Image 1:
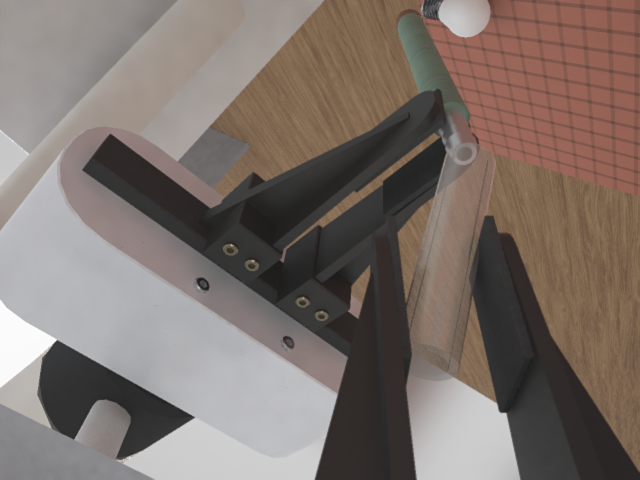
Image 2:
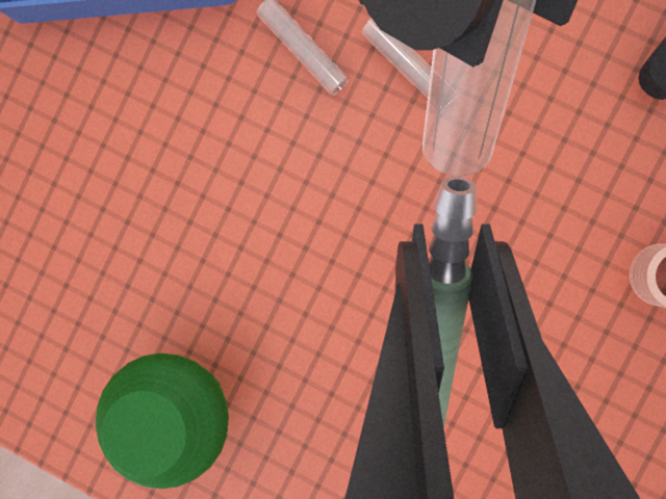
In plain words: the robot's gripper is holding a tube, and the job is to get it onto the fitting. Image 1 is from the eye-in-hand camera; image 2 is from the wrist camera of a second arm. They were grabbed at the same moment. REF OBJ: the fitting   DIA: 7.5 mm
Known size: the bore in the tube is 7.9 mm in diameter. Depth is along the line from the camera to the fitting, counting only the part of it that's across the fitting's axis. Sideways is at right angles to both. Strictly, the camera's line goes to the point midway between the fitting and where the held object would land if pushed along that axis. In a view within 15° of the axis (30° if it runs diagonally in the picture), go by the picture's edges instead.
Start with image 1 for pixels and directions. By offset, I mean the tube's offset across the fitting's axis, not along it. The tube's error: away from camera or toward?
Toward the camera.

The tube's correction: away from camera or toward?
Away from the camera.

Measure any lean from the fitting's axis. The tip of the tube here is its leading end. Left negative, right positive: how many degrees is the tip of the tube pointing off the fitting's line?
22°

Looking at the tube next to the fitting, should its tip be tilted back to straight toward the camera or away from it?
Its tip should be tilted back away from the camera.

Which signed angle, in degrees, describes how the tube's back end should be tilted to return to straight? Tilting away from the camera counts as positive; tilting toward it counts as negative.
-4°
